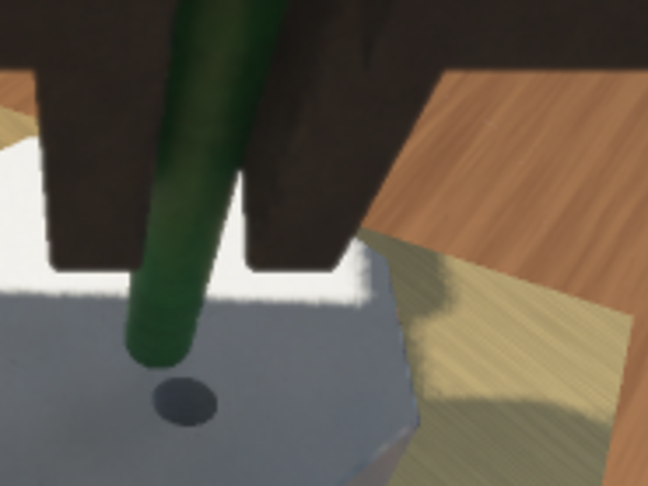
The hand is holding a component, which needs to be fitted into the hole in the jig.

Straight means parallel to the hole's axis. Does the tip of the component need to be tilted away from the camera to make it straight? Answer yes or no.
no

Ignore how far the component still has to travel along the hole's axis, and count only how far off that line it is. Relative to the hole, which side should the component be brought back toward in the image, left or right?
Right

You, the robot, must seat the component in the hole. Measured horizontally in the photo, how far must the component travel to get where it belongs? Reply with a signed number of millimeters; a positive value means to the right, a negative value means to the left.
+5 mm
